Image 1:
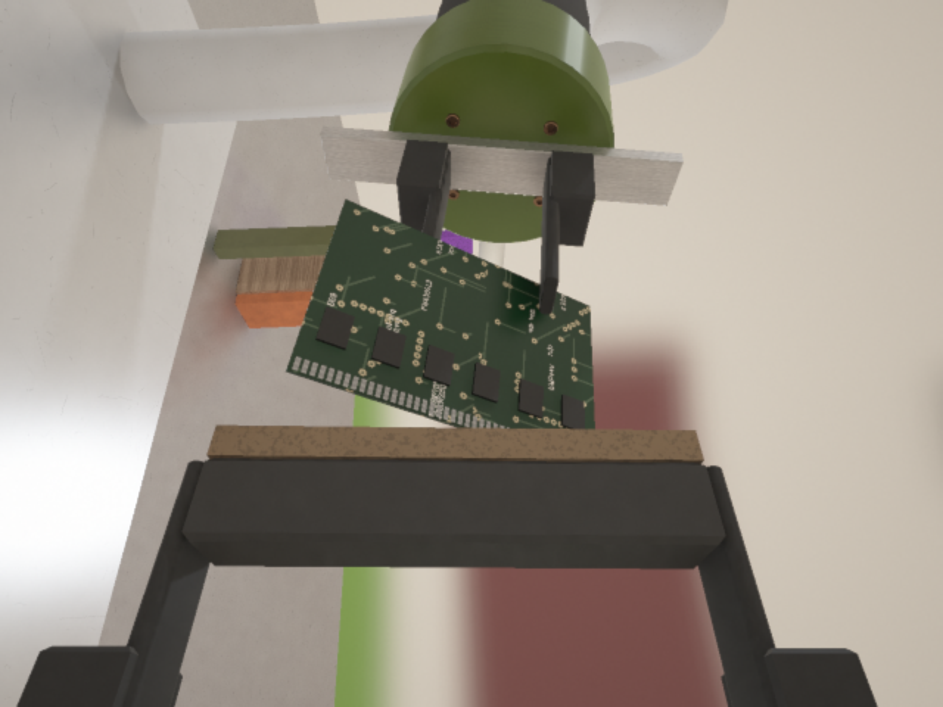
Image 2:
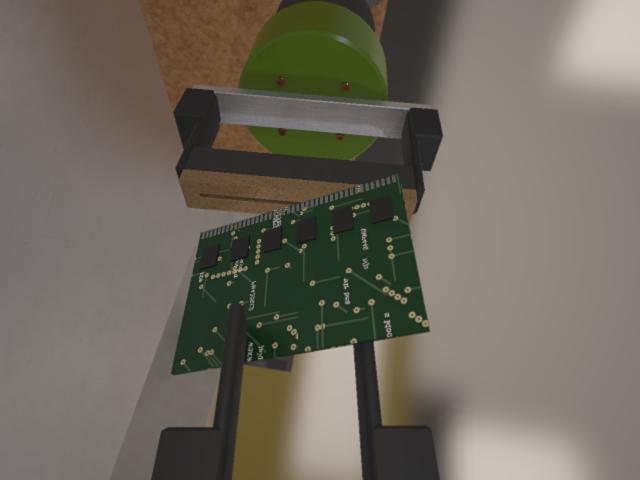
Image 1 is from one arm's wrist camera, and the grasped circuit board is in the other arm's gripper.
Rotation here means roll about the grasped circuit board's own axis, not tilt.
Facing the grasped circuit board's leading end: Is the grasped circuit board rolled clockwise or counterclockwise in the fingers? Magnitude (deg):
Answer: clockwise, 26 degrees
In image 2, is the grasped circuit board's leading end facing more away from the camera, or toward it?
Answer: away
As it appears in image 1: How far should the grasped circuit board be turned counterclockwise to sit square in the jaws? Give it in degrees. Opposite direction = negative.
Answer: 26
